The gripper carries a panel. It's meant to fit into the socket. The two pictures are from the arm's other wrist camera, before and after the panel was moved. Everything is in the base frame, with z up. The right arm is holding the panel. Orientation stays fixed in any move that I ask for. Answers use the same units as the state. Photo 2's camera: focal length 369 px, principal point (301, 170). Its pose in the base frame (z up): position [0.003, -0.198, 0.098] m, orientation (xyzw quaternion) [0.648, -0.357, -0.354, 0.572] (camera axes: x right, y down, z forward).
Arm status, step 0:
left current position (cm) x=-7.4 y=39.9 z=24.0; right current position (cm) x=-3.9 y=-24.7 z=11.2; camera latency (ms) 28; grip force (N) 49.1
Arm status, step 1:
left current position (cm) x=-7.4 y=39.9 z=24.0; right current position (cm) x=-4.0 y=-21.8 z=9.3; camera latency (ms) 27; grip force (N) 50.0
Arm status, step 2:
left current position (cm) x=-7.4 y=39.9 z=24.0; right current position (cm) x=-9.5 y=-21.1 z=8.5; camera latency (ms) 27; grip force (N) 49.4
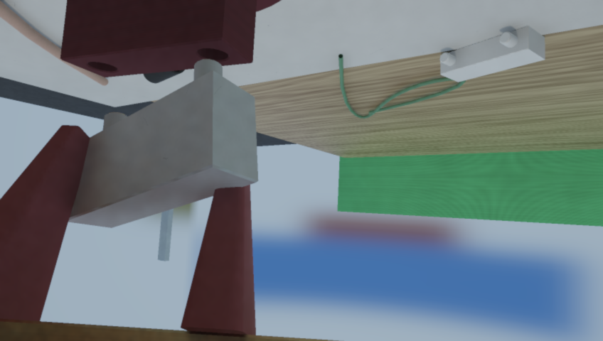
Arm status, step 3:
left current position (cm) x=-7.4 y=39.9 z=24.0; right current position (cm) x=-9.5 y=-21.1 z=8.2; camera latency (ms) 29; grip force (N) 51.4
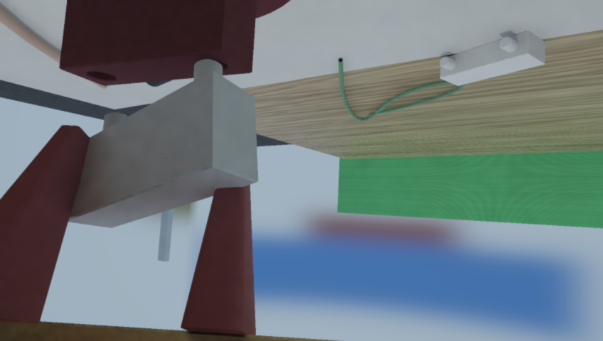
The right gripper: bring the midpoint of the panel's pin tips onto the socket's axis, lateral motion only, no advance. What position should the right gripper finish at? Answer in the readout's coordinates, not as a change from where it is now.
x=-9.7 y=-20.9 z=8.2

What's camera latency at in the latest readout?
29 ms

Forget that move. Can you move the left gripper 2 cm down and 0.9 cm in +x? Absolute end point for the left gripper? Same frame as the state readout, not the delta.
x=-6.5 y=39.9 z=22.0
